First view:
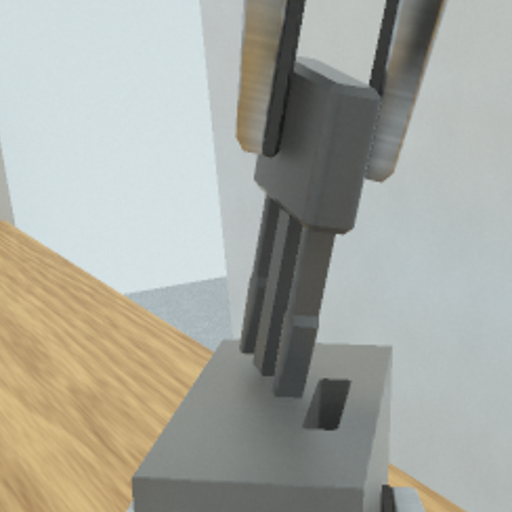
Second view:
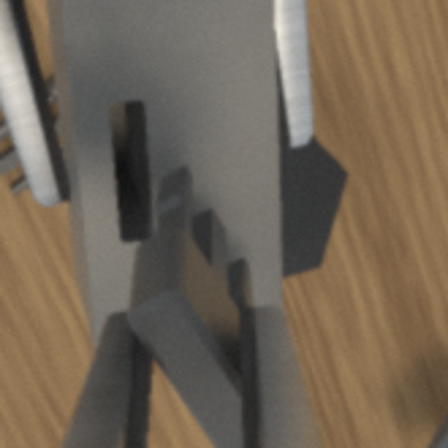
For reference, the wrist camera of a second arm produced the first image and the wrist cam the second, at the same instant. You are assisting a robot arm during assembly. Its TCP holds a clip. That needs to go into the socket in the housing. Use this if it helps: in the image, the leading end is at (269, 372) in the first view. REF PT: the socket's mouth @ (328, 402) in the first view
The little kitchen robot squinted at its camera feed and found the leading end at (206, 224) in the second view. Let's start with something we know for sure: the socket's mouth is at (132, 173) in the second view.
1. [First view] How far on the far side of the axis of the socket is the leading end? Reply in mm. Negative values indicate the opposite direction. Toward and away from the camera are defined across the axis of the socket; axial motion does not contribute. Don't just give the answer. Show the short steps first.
The first view: leading end at (269, 372), socket at (328, 402)
The second view: leading end at (206, 224), socket at (132, 173)
Let g be the gap along the axis, d the offset away from the first view's camera, and s the offset to the right in the first view
s ≈ -8.1 mm
In the first view it looks 4.3 mm out along the axis: 0.94 g + 0.34 d + 0.01 s = 4.3
In the second view it looks 9.8 mm out along the axis: 0.41 g + 0.9 d - 0.11 s = 9.8
Solving: g = 1.3 mm, d = 9.3 mm
Answer: 9.3
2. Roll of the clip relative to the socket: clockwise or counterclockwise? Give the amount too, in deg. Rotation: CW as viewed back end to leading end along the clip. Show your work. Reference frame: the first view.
Across its leading end, its midline runs from (255, 371) to (283, 373)
Matched to the socket, that would run from (255, 369) to (283, 375)
So it's rolled about 27° counterclockwise
Answer: 27° counterclockwise
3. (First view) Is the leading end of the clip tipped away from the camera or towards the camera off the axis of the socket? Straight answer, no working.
Away
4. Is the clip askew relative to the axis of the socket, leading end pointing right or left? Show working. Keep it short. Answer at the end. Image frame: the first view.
Leading end at (269, 372)
30 mm back along its center line: (309, 159)
If it were straight, that would be at (265, 153)
The difference has a component of 44.0 px right
At about 7.66 px/mm, that's 44.0 / 7.66 = 5.7 mm
Its back end leans asin(5.7 / 30) = 11° that way, so its leading end points left
Answer: Left
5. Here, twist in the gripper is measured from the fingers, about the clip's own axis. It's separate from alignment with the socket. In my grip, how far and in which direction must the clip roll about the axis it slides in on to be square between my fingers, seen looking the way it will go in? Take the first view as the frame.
27° clockwise
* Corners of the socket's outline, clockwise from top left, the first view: (319, 378), (352, 379), (337, 430), (301, 428)
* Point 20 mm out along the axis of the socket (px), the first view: (328, 255)
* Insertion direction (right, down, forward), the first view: [-0.01, 0.89, 0.45]
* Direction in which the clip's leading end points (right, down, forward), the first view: [-0.20, 0.86, 0.47]
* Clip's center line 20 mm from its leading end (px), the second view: (205, 294)
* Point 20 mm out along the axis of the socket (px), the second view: (156, 238)
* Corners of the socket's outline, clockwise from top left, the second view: (108, 103), (144, 99), (154, 239), (120, 244)
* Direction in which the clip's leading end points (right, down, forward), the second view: [-0.02, -0.50, 0.86]
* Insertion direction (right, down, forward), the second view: [-0.21, -0.49, 0.85]
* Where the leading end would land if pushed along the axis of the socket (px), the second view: (204, 220)
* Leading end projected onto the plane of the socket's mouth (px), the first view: (269, 380)
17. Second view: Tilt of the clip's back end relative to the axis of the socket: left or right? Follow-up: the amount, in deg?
11° left
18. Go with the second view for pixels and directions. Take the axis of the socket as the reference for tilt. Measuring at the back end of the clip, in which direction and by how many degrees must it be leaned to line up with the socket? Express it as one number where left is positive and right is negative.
-11°
